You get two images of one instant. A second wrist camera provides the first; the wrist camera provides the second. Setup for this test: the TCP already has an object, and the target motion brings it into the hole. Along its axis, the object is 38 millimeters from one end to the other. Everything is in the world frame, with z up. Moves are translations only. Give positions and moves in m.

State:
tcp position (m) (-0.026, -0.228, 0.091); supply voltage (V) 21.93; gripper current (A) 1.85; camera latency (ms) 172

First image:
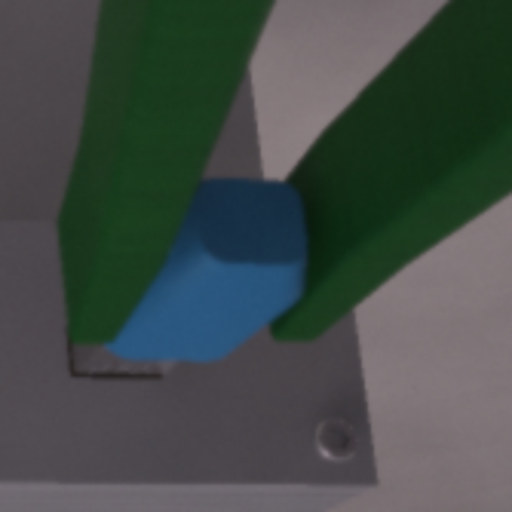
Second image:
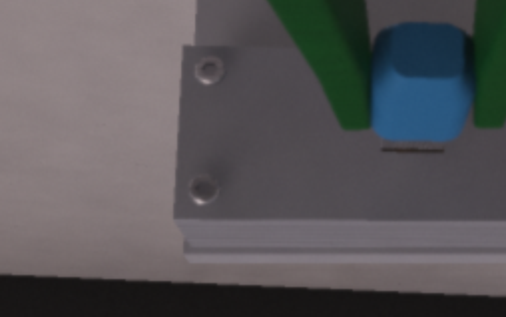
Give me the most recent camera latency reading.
172 ms
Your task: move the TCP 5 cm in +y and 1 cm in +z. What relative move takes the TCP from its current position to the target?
(0.000, 0.050, 0.010)
